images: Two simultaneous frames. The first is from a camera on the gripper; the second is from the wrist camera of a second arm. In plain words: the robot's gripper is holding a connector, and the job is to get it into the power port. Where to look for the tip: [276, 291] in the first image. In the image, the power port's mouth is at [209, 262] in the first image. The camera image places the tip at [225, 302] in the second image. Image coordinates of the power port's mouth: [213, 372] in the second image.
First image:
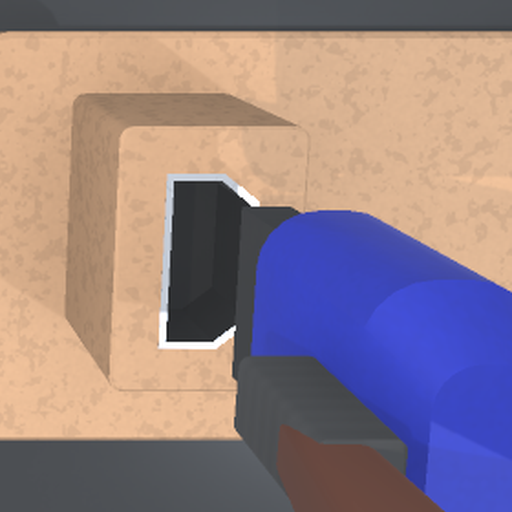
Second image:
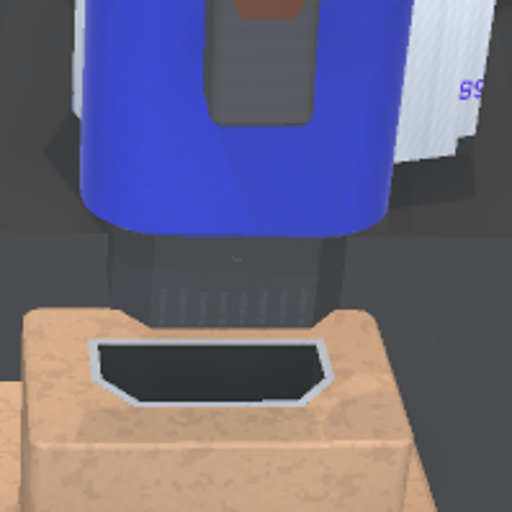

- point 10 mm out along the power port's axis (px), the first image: [244, 292]
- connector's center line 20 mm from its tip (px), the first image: [372, 369]
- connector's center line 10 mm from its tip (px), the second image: [233, 200]
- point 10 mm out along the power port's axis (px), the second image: [220, 277]
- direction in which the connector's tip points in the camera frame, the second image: [-0.11, 0.83, 0.55]
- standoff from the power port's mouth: 9.7 mm
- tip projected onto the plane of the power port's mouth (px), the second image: [217, 395]
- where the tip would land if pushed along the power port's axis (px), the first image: [240, 262]

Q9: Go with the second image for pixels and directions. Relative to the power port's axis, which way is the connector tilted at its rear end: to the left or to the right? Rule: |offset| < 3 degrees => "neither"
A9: neither

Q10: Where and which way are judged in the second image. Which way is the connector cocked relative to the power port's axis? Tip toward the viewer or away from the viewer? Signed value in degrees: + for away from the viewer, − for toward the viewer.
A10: 0.0

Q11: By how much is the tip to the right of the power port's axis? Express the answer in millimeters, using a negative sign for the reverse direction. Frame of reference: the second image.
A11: 0.5

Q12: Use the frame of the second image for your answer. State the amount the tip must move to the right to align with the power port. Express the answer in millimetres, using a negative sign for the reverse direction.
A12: -0.5

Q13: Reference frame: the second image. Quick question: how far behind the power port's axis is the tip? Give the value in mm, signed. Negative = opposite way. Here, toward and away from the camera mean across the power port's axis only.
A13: -3.7

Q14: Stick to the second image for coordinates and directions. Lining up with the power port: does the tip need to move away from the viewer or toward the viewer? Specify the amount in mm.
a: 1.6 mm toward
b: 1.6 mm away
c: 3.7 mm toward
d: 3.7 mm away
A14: d
